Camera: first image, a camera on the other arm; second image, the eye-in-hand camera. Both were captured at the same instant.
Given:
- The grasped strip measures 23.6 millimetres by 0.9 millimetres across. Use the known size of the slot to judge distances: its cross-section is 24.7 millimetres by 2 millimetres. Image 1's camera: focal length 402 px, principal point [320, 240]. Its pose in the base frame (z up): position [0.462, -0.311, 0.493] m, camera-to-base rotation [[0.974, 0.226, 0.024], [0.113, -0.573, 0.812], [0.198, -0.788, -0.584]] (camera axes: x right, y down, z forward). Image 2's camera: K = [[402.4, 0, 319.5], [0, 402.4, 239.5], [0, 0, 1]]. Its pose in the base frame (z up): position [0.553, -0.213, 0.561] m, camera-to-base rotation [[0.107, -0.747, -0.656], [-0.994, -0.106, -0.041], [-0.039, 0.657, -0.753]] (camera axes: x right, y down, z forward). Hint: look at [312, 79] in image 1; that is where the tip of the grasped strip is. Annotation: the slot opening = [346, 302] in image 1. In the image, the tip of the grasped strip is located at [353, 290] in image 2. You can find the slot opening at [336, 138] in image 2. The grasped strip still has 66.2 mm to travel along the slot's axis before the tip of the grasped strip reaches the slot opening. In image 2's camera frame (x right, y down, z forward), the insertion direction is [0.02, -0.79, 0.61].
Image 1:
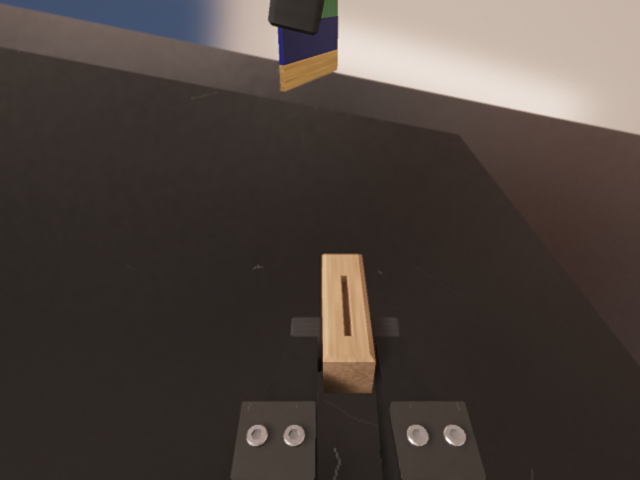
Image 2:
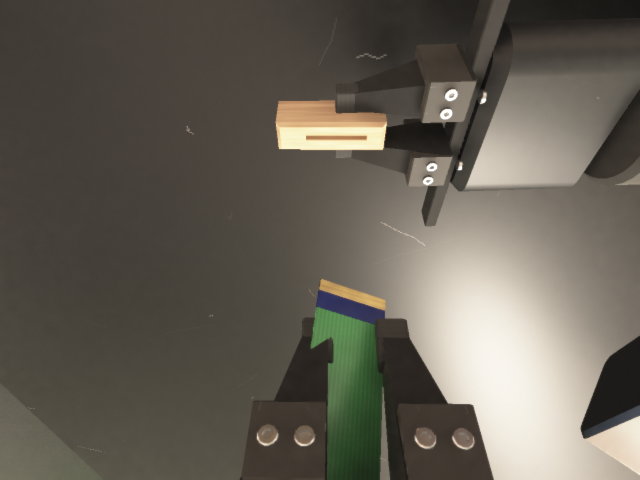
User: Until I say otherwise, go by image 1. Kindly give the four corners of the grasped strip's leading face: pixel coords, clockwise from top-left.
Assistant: [281, 90], [333, 69], [337, 70], [285, 91]
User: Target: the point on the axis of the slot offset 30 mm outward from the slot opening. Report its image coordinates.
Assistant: [350, 220]
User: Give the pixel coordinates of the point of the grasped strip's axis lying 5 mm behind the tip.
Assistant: [312, 50]
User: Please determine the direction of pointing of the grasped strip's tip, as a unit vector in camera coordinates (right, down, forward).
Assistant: [0.00, 0.85, 0.52]
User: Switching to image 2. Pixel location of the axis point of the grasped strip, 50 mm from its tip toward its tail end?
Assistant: [338, 461]
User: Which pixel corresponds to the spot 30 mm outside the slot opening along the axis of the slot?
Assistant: [336, 190]
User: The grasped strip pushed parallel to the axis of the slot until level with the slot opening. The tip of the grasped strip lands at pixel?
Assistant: [348, 155]
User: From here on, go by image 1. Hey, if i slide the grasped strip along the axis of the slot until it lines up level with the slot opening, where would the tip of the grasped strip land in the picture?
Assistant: [315, 316]
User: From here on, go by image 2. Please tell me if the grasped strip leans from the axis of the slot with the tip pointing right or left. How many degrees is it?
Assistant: Right, 5.9 degrees
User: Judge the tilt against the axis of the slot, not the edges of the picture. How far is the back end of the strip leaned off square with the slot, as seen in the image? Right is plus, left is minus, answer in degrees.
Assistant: -5.9°
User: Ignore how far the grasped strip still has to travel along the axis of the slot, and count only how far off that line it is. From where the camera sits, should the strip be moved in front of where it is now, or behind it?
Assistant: in front
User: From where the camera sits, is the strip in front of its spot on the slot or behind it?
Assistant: behind
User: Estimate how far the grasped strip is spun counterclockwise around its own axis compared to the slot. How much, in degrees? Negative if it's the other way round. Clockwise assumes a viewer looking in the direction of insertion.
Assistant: -23.8
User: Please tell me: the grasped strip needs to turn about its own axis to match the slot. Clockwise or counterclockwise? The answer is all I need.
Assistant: Counterclockwise
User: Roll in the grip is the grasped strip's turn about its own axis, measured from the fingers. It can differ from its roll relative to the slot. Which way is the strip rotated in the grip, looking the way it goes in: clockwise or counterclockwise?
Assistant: clockwise
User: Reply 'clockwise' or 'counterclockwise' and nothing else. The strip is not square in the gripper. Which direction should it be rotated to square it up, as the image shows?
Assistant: counterclockwise
